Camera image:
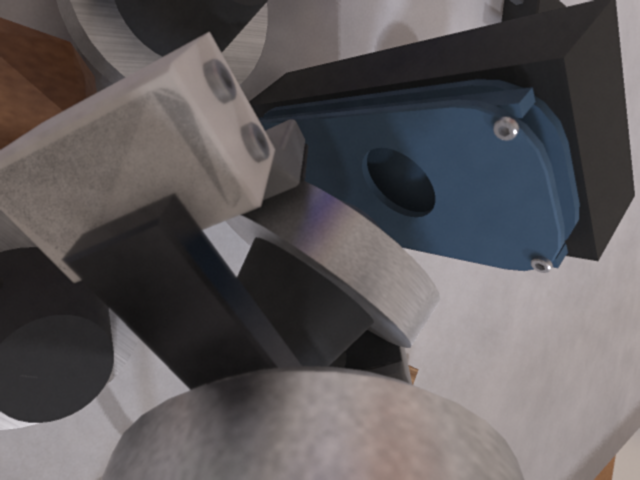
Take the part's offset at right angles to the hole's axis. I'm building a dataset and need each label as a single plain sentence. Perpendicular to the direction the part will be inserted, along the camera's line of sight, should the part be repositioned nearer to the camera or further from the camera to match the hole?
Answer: It should be repositioned nearer to the camera.
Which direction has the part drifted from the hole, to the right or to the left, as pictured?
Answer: It has drifted to the left.
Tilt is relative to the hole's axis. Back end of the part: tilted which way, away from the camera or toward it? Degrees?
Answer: Away from the camera, 11.9°
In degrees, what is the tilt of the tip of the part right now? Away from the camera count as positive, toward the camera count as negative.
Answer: -11.9°
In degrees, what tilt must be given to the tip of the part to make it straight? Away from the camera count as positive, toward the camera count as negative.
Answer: +11.9°
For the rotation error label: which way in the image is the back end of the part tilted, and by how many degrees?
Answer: Right, 7.1°
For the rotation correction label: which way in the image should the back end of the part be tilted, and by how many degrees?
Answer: Left, 7.1°
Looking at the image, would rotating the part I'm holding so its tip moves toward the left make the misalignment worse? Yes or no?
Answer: Yes
